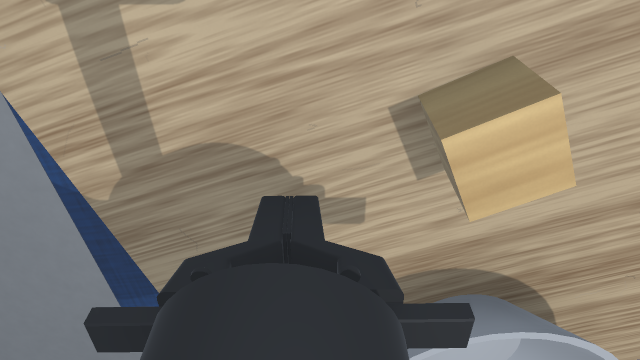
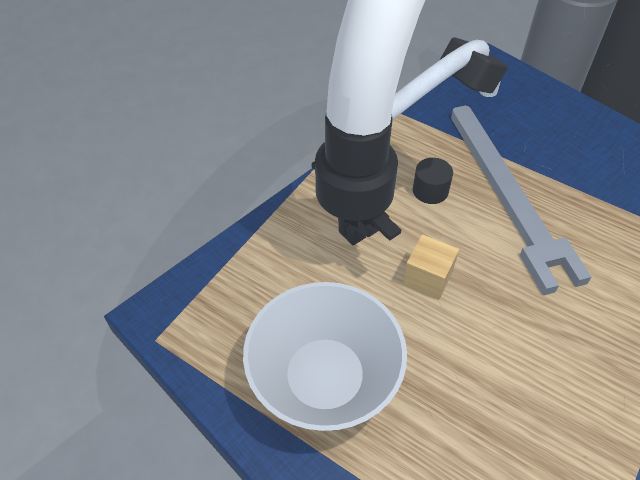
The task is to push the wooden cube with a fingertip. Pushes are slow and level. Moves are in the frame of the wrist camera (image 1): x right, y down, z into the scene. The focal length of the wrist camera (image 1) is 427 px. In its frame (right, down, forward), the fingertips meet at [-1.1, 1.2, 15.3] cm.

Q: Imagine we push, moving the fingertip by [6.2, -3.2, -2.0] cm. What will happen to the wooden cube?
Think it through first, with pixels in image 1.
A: The push goes from [290, 213] to [485, 114].
In image 1, it goes mostly right.
The center of mass is at [491, 137].
The push's line passes above the center of mass.
Pushing right, above the center of mass, turns it clockwise.
Answer: It slides, and turns clockwise by about 35° (seen from above).

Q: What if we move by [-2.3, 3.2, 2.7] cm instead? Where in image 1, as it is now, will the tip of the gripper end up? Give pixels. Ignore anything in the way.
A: [240, 283]
